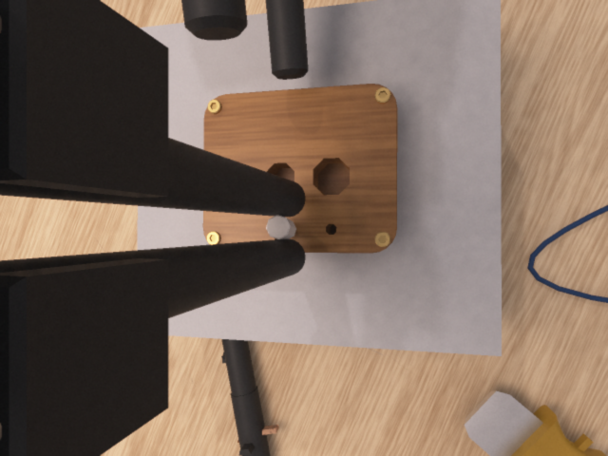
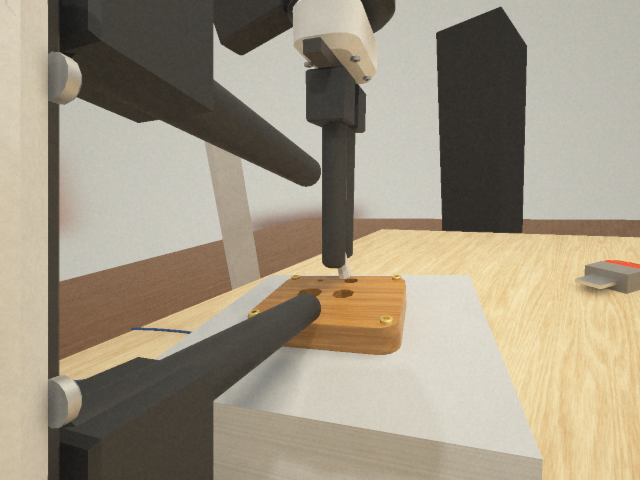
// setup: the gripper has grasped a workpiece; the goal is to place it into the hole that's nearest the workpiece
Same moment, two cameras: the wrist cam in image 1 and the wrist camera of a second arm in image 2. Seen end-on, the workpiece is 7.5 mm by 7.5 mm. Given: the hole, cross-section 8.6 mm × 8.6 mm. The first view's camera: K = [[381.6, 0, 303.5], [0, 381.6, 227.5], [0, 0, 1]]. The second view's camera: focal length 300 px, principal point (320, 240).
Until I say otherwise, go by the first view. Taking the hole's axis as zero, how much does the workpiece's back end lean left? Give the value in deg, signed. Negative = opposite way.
-8

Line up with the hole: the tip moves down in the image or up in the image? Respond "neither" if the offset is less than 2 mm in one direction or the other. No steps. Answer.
neither
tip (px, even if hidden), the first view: (286, 229)
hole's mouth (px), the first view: (279, 229)
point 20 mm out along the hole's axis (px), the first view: (265, 228)
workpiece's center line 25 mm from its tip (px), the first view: (279, 227)
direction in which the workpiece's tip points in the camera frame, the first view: [0.05, 0.03, 1.00]
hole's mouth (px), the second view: (351, 280)
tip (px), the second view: (345, 277)
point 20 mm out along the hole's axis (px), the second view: (348, 250)
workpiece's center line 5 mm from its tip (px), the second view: (343, 269)
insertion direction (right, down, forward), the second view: [0.11, 0.97, 0.21]
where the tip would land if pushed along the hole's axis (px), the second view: (346, 280)
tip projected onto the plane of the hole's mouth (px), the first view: (288, 229)

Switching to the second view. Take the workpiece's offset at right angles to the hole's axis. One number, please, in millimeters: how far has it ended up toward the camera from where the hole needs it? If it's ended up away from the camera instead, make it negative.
-1.0 mm

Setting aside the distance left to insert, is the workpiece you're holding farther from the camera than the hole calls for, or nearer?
Farther
